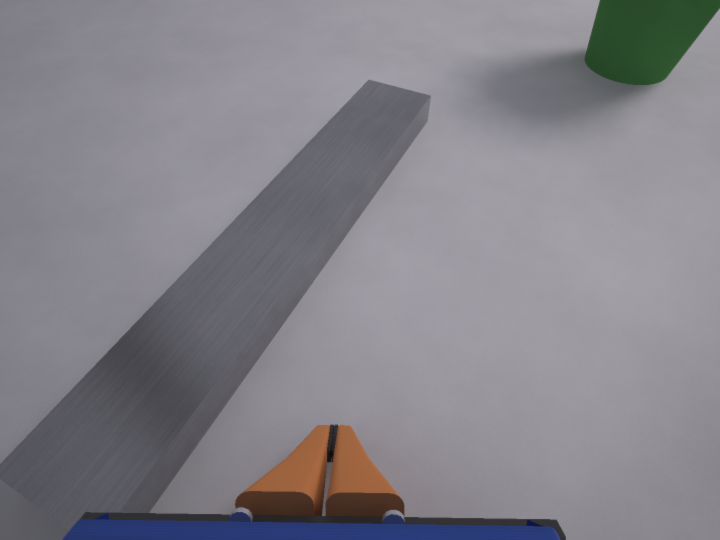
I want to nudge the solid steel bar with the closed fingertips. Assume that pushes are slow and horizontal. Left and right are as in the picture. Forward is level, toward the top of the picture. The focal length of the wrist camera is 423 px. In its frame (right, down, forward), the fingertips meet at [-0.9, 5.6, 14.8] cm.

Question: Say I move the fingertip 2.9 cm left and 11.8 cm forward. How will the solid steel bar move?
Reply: It slides along with almost no turn.
